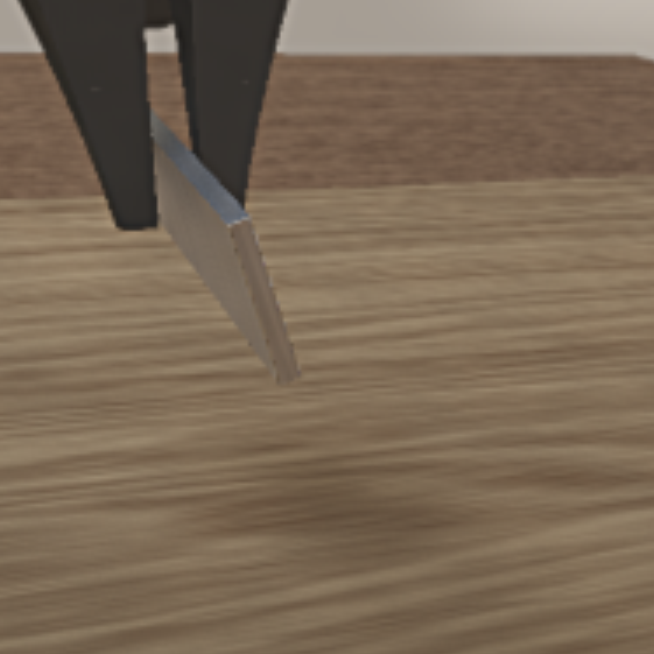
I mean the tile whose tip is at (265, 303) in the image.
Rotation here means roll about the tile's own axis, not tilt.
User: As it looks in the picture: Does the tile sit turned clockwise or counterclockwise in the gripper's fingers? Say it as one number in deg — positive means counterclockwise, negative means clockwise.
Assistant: 18

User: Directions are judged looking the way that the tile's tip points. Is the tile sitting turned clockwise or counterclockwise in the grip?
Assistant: clockwise

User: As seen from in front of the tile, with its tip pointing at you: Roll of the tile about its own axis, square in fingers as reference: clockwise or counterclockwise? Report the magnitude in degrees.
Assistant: 18 deg counterclockwise

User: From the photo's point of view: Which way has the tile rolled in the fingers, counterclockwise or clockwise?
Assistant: counterclockwise
